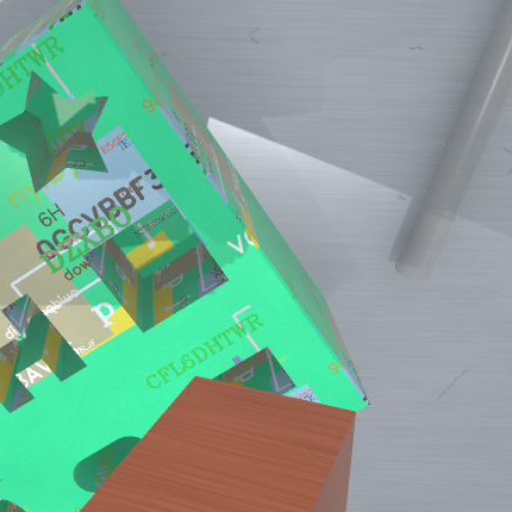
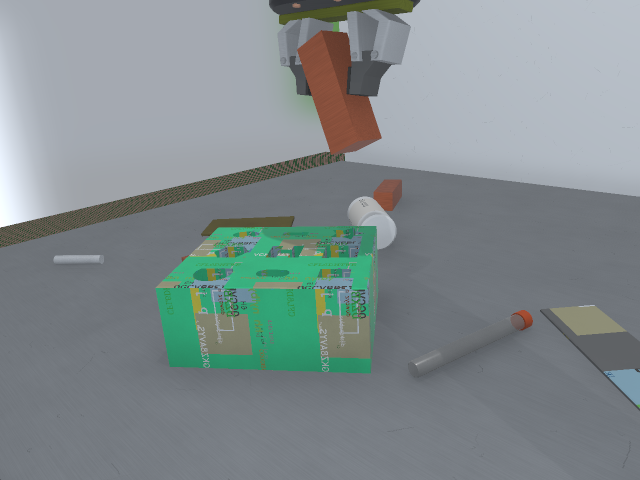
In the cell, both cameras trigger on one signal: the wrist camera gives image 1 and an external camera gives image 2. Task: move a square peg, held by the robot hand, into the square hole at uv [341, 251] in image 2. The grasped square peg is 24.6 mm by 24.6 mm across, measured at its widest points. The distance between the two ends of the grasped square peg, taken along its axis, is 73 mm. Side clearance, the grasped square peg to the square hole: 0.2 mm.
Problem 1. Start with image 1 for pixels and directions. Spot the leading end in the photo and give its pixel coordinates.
(267, 464)

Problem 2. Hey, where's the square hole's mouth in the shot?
(156, 268)

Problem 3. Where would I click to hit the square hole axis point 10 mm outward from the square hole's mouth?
(156, 286)

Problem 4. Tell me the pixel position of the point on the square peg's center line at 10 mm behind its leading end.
(247, 501)

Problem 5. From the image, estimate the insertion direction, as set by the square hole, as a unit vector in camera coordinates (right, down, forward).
[0.00, -0.37, 0.93]

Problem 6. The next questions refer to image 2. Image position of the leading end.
(356, 146)

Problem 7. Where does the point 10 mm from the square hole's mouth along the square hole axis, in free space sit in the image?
(340, 238)

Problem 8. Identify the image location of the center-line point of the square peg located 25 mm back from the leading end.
(344, 110)

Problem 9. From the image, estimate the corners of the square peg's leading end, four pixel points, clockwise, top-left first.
(331, 154), (357, 141), (381, 138), (355, 151)

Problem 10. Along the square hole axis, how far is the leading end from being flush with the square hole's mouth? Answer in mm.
76.2 mm

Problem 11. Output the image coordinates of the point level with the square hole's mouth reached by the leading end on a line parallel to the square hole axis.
(360, 255)

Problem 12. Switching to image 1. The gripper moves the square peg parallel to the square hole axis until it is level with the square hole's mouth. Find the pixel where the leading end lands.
(225, 260)

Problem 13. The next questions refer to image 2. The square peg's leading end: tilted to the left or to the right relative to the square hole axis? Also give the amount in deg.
16° right

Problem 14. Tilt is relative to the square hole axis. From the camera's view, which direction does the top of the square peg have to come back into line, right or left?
Right

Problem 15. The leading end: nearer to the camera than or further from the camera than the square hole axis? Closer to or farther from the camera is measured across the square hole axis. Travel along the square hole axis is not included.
Nearer

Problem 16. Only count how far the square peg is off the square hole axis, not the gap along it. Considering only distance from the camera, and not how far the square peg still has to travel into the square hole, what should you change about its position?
Move it farther from the camera

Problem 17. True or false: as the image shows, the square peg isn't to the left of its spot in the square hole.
True

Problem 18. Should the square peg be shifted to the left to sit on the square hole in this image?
Yes

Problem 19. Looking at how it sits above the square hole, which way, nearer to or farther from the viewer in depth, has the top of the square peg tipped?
Away from the viewer

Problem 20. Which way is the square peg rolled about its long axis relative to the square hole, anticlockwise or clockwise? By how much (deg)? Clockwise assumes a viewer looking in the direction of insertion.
35° clockwise
